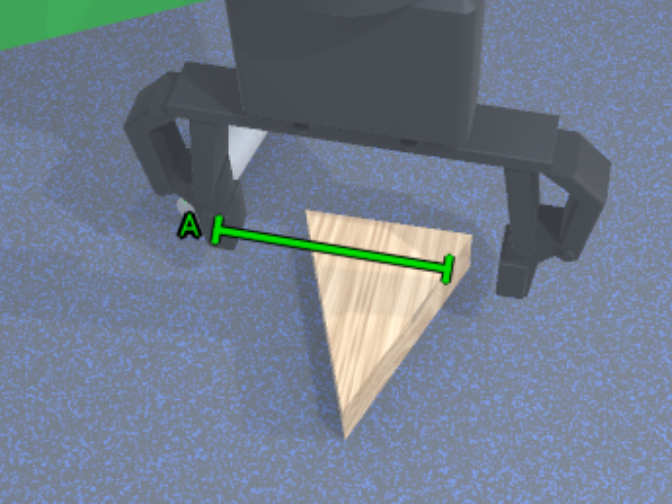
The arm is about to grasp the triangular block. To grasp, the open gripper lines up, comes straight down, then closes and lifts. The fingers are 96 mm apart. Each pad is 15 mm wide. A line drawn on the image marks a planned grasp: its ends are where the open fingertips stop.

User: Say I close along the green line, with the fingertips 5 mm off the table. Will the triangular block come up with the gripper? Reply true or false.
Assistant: false
